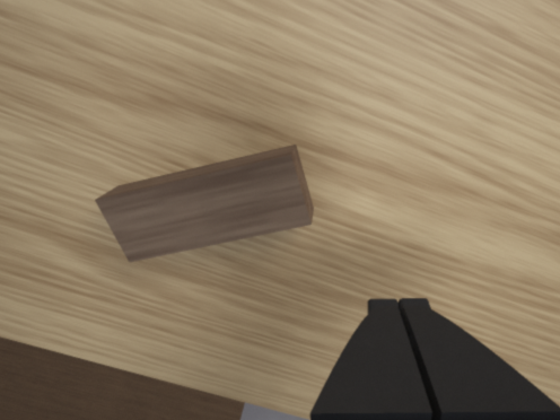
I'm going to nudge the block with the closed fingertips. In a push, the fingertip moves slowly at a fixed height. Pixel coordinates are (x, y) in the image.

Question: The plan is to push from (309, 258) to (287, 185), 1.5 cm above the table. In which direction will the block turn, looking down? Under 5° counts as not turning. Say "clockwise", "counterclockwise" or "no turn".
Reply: counterclockwise

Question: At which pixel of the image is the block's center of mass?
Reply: (211, 204)

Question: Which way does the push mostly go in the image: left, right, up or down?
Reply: up
